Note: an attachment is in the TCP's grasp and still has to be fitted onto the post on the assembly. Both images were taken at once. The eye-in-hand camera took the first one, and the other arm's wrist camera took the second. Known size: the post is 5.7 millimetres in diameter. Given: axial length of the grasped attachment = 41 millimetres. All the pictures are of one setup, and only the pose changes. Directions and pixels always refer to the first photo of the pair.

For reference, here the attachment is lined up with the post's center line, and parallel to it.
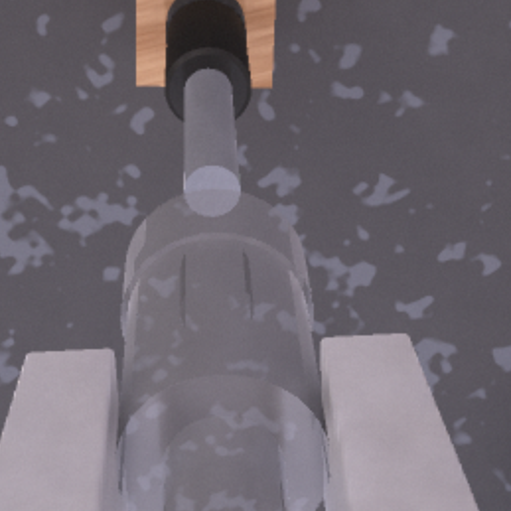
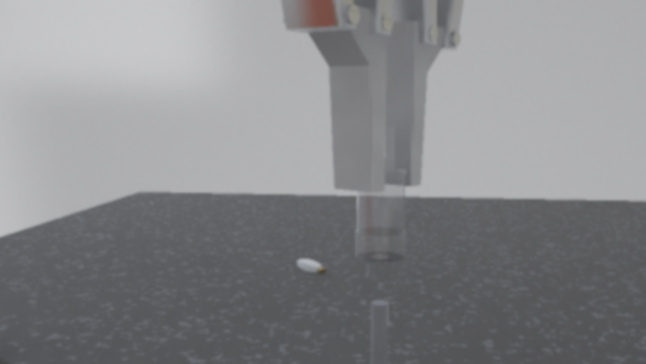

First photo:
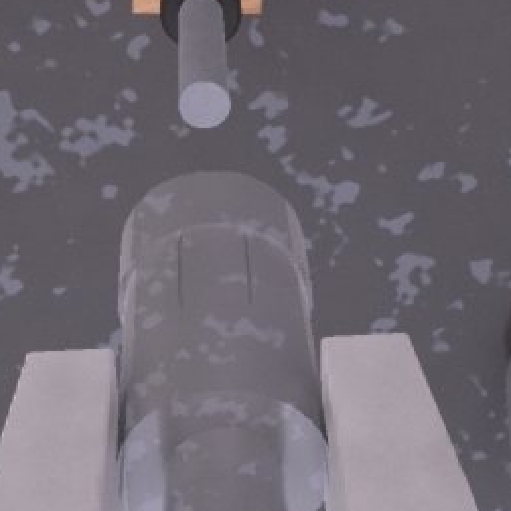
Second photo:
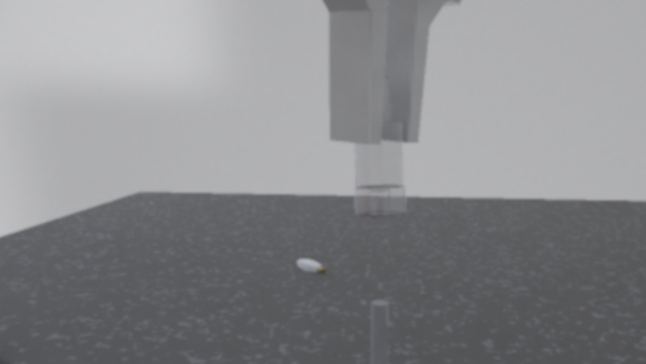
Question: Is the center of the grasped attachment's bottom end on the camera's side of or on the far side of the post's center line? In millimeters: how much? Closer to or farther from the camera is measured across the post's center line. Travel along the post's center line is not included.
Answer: 0.1 mm to the camera's side
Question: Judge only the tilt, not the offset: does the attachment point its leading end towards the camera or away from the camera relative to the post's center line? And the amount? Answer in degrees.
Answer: 3 deg towards
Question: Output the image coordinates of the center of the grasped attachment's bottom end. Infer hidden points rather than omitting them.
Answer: (212, 245)
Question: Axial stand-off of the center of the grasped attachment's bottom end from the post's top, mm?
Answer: 29.6 mm
